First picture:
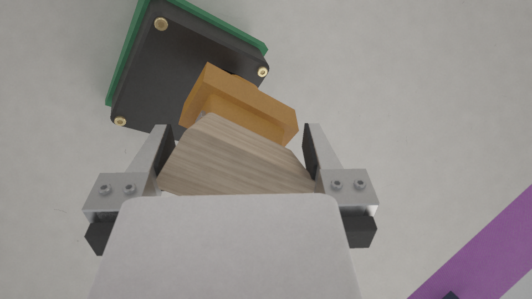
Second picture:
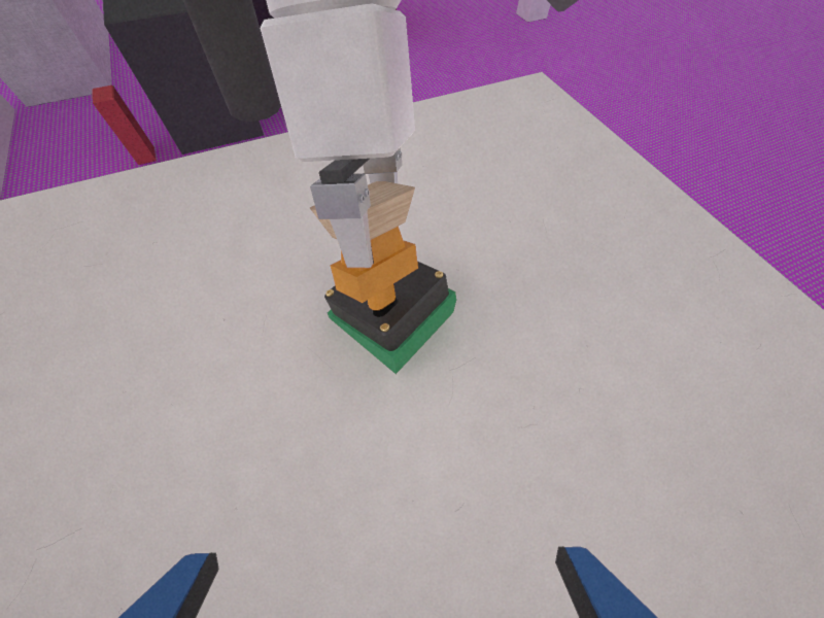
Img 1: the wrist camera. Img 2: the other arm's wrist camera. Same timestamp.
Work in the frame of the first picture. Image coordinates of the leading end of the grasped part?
[241, 87]
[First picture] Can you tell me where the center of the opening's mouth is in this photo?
[228, 81]
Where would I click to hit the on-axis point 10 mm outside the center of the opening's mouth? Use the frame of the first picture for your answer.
[231, 90]
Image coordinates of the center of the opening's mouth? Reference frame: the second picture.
[385, 305]
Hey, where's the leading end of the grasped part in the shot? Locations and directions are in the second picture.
[382, 302]
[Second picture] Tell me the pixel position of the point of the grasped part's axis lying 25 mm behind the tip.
[377, 272]
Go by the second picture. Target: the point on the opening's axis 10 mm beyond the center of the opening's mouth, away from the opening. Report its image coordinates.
[381, 297]
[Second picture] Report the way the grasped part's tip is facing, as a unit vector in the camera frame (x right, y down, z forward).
[0.10, 0.81, 0.58]
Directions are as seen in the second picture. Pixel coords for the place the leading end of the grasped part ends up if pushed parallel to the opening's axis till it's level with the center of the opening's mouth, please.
[386, 311]
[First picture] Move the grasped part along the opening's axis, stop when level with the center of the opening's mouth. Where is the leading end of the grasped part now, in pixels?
[237, 77]
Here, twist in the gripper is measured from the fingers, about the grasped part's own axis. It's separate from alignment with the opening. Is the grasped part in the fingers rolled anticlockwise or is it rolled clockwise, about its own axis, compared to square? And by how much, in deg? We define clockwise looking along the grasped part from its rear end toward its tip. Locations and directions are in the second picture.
32° clockwise
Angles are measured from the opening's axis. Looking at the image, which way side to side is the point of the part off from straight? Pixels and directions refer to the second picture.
Left
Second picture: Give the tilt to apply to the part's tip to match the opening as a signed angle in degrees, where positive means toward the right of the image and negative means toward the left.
+9°
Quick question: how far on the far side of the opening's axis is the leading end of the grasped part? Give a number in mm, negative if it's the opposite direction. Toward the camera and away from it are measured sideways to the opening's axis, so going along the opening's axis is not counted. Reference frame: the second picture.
-6.0
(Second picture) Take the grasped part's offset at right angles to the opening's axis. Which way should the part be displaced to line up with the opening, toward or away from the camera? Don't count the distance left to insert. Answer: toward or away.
away
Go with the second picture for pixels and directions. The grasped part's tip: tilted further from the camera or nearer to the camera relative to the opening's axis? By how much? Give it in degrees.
11° nearer
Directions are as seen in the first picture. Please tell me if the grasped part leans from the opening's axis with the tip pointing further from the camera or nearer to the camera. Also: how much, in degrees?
7° further
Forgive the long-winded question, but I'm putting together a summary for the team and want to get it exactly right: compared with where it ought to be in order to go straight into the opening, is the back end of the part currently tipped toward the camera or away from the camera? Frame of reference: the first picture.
Toward
